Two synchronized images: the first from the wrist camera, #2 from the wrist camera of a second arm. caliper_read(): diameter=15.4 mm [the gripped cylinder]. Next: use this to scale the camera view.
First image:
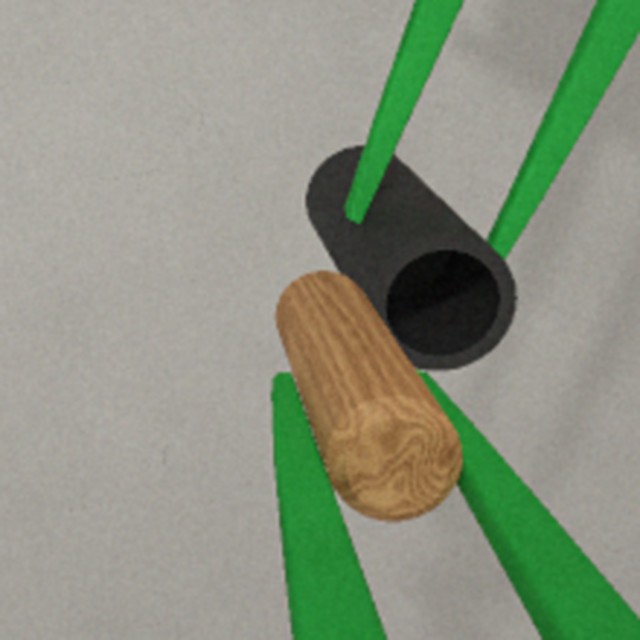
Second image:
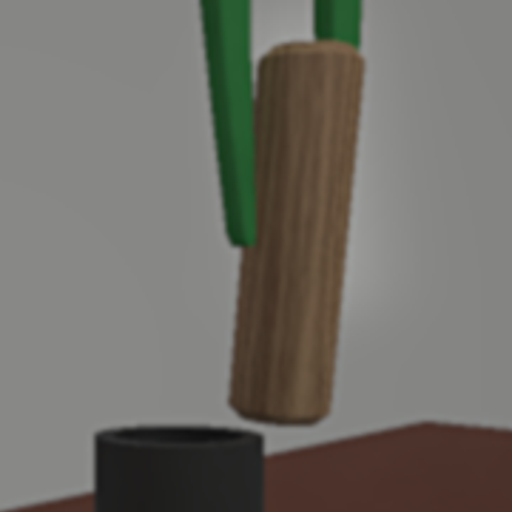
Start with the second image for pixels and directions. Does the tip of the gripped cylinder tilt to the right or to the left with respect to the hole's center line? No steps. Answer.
left

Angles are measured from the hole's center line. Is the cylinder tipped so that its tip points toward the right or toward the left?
Its tip points toward the left.

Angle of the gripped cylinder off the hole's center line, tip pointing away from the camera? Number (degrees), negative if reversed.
2

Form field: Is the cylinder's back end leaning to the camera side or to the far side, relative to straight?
The back end leans 2° to the camera side.

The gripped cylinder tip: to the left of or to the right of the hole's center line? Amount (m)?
right, 0.015 m

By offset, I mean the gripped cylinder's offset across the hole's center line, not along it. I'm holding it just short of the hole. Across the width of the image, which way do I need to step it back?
To the left.

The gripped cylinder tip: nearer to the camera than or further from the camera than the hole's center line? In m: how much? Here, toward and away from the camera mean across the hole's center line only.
further, 0.014 m
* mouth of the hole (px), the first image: [442, 303]
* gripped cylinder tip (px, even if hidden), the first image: [320, 312]
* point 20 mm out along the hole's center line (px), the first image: [483, 355]
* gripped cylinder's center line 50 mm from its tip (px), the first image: [386, 443]
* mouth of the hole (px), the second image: [177, 434]
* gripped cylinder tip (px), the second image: [277, 420]
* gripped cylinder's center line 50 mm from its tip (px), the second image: [307, 90]
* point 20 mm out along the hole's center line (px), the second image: [177, 297]
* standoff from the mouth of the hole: 0.001 m
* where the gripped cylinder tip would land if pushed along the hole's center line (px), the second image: [277, 424]
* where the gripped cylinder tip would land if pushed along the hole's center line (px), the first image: [319, 311]

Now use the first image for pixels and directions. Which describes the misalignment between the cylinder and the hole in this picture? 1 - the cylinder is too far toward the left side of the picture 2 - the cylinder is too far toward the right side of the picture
1
